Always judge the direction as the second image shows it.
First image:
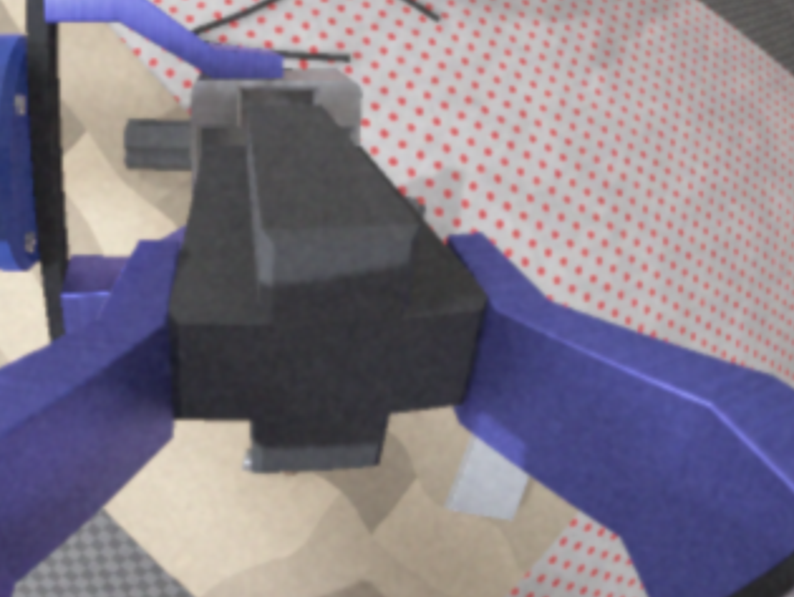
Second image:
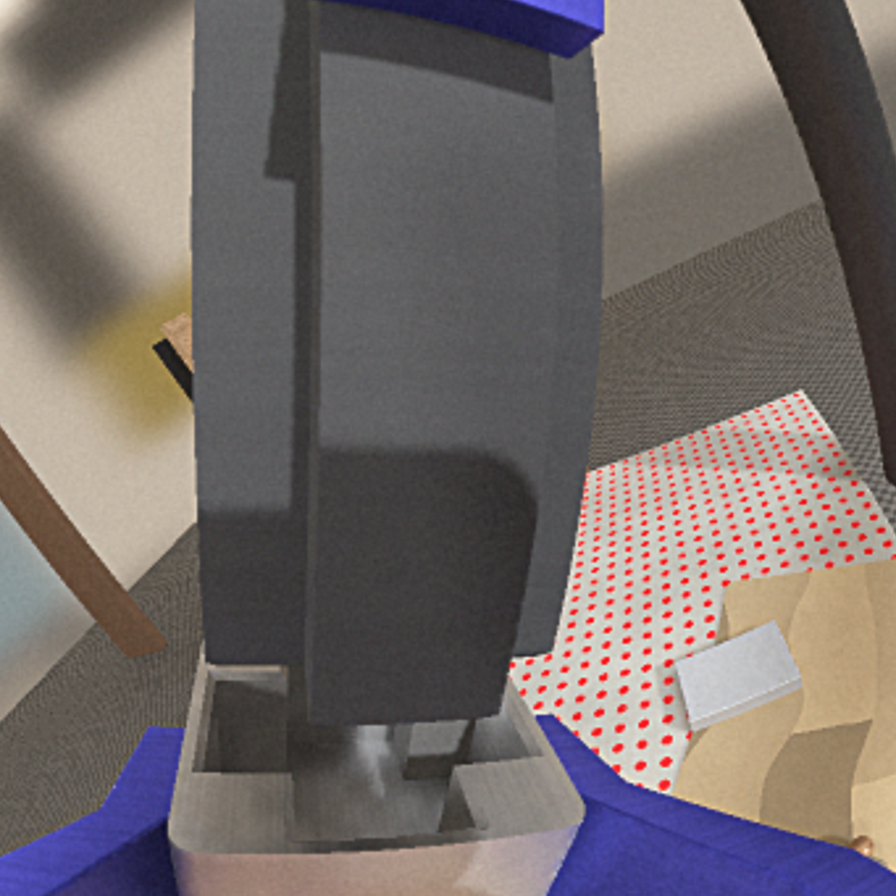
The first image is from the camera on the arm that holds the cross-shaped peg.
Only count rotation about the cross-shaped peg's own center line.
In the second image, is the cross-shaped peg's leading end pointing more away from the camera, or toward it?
away
